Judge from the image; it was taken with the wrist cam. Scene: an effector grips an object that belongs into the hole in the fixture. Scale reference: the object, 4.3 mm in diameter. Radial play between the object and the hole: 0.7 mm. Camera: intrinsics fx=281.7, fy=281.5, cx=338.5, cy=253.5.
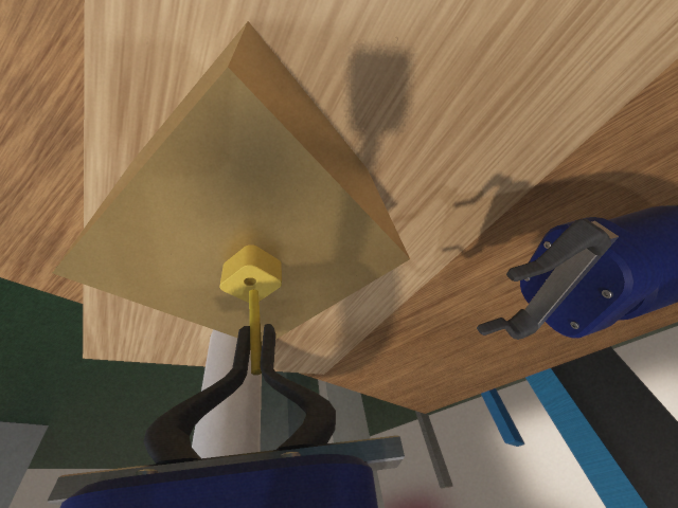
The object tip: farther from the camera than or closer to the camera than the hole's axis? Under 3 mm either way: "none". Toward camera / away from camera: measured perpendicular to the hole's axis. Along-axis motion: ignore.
none
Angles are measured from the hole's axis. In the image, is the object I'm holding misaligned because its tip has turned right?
No
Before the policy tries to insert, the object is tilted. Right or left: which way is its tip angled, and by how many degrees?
Left, 4 degrees
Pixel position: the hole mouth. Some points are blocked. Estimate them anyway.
(250, 281)
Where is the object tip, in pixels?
(253, 291)
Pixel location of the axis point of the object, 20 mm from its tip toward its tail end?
(255, 329)
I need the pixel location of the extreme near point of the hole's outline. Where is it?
(250, 277)
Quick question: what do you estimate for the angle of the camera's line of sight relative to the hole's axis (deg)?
50
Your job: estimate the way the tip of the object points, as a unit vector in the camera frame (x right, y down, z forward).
[-0.23, -0.72, 0.66]
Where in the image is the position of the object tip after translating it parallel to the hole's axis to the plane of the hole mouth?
(254, 282)
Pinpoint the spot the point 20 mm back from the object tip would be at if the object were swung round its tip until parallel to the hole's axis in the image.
(251, 329)
